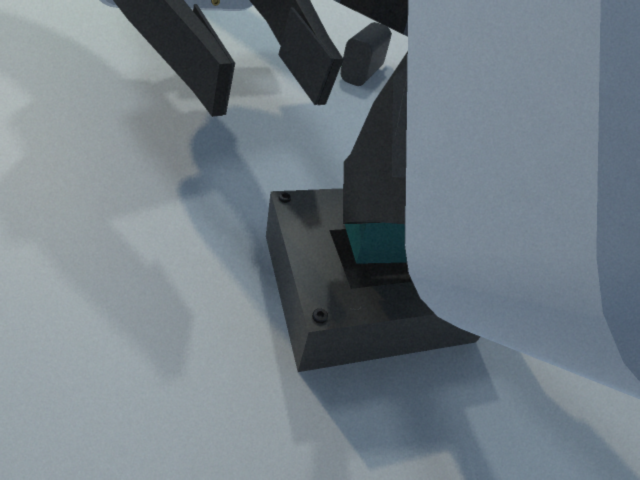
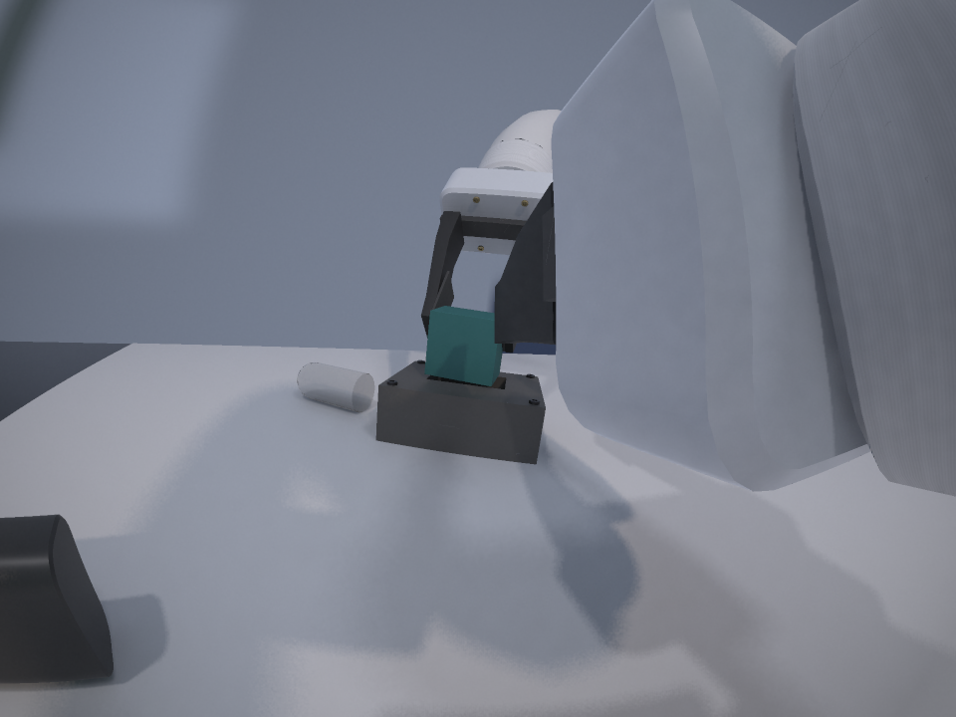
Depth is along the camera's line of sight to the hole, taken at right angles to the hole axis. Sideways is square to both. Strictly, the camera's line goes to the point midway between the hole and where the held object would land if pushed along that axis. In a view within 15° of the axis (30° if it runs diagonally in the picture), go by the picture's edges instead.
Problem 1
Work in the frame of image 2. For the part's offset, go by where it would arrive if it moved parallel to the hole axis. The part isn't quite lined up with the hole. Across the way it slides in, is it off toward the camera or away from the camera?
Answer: toward
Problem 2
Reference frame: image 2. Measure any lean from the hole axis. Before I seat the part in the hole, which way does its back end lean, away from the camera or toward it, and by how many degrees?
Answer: Toward the camera, by 5 degrees.
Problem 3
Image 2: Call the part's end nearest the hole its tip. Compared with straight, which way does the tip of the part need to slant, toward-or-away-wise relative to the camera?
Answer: Toward the camera
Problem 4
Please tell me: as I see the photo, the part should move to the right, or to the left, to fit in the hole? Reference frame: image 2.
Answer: To the right
